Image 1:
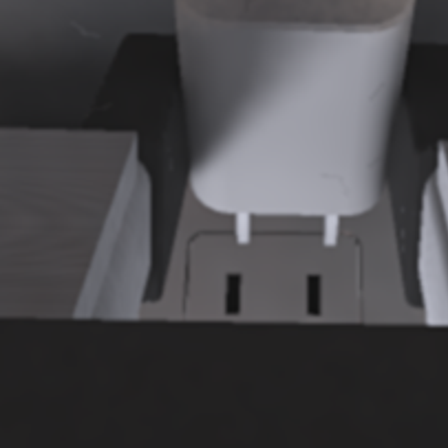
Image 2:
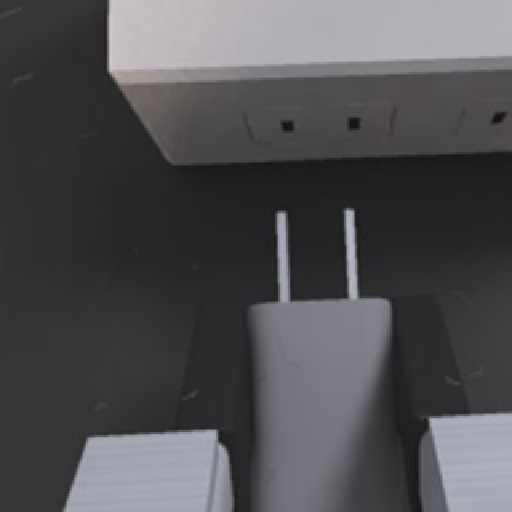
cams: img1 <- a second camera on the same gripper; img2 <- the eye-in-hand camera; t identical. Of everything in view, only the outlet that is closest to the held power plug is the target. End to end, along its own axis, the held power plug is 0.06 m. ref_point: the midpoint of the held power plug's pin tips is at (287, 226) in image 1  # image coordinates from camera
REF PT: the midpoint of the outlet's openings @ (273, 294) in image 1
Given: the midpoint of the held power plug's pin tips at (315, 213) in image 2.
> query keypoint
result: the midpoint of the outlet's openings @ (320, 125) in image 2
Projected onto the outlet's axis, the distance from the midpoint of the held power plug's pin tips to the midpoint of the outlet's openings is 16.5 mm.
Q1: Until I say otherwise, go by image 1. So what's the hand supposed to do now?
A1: Move the held power plug 2 mm to the left and 3 mm toward the viewer. Then slide it straight in.
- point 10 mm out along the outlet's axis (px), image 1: (274, 266)
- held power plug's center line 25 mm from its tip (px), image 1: (290, 138)
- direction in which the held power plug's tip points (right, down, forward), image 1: [-0.09, 0.57, 0.82]
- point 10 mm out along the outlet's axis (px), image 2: (323, 175)
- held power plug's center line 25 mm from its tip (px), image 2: (320, 345)
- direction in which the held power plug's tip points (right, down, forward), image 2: [-0.06, -0.97, 0.22]
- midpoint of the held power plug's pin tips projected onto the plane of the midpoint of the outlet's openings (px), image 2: (311, 131)
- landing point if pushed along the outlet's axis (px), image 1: (285, 274)
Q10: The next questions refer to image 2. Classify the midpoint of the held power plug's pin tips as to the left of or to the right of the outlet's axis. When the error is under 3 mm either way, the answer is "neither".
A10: neither
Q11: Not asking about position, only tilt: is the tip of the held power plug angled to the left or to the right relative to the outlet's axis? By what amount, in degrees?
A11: 0°
